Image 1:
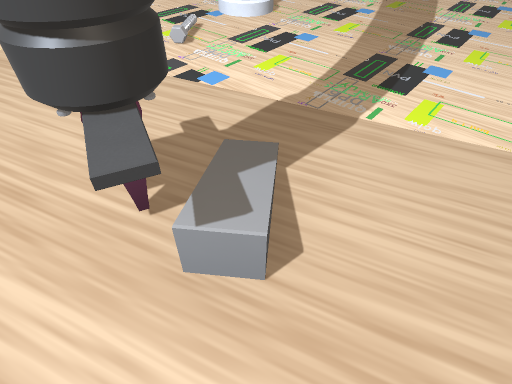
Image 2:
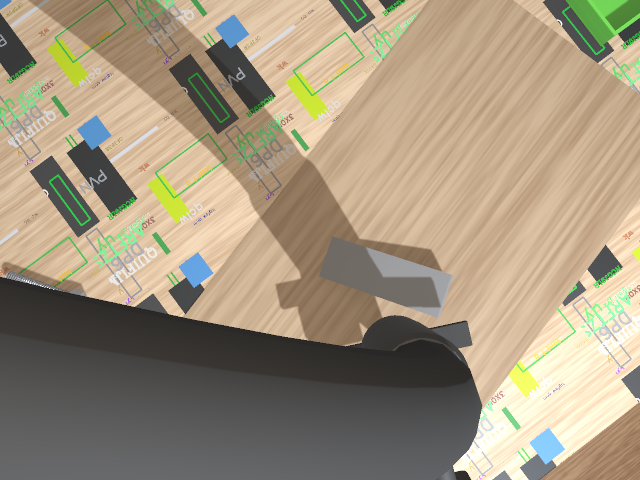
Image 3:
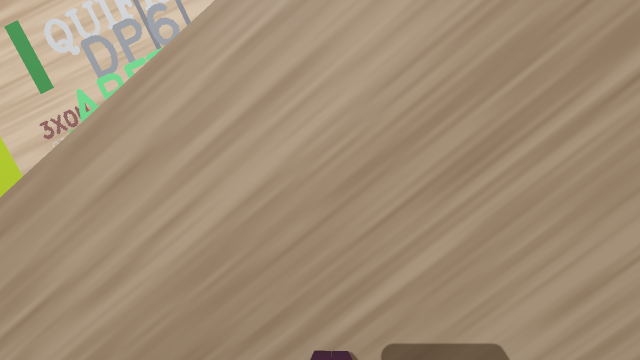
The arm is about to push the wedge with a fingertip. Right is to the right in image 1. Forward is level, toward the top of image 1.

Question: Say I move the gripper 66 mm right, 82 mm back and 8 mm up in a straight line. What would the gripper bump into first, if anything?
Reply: The wedge
